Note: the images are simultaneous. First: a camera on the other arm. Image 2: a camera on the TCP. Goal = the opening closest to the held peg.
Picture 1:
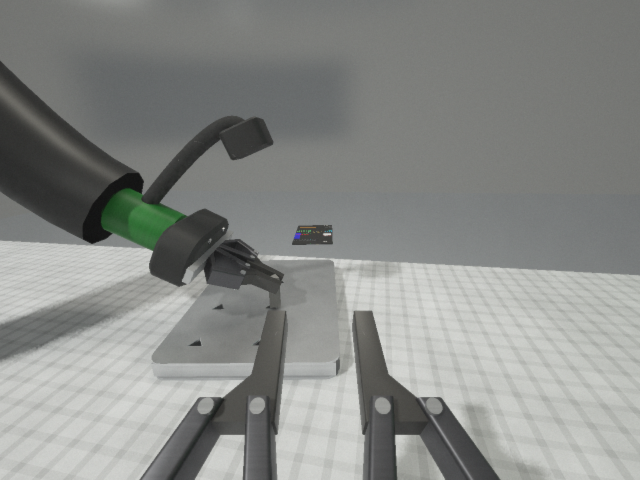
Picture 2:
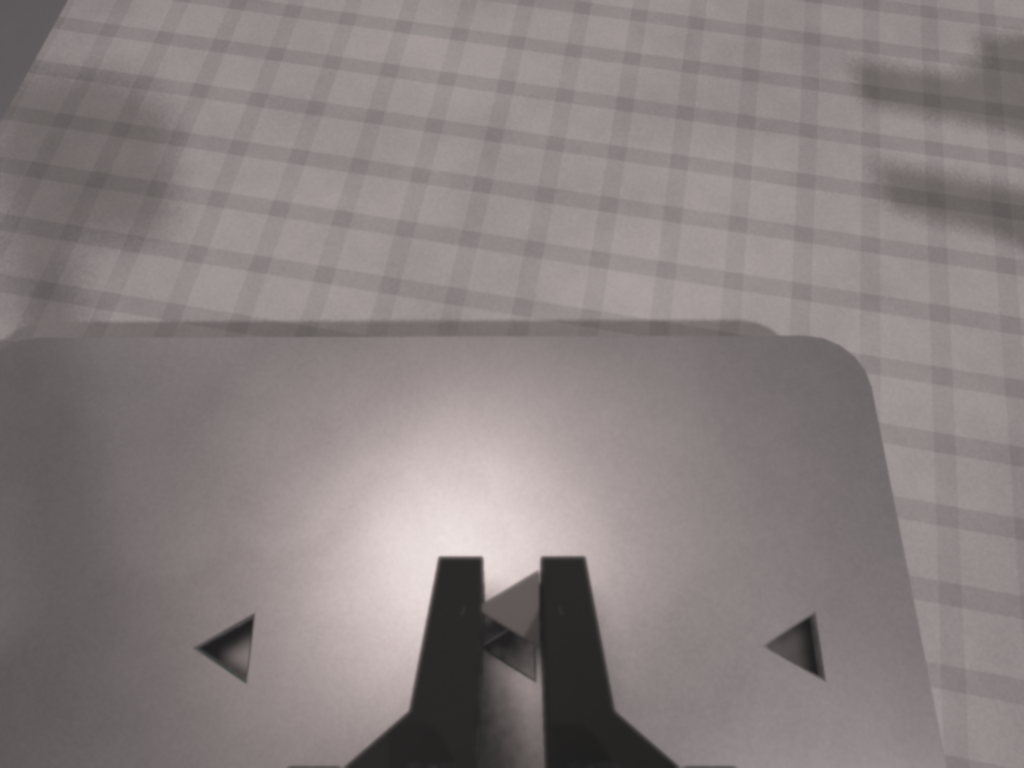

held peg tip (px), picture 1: (276, 306)
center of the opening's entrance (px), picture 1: (271, 306)
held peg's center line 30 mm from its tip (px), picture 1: (274, 278)
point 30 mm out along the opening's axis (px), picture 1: (268, 279)
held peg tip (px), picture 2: (523, 618)
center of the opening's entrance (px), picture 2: (516, 646)
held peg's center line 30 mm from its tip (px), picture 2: (518, 608)
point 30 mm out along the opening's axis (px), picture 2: (517, 644)
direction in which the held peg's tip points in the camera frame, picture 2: [0.04, 0.36, 0.93]
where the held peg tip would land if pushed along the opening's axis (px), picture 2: (523, 618)
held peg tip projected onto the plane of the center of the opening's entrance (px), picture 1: (276, 307)
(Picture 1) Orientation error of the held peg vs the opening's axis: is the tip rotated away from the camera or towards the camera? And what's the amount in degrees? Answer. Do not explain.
towards, 2 deg
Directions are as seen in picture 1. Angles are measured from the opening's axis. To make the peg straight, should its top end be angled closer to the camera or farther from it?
It should be angled closer to the camera.
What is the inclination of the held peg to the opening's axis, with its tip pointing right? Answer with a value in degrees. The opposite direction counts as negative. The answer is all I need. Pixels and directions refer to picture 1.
-1
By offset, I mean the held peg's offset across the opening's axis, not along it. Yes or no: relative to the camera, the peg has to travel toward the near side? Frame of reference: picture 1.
No
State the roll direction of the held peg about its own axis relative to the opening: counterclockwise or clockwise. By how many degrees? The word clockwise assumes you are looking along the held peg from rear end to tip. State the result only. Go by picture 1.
0 deg
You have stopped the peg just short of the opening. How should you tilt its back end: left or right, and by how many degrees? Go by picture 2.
Right, 2°
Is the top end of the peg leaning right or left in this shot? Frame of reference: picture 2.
Left.
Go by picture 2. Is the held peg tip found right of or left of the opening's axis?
right
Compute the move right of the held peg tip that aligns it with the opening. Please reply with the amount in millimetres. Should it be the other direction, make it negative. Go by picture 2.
-1.3
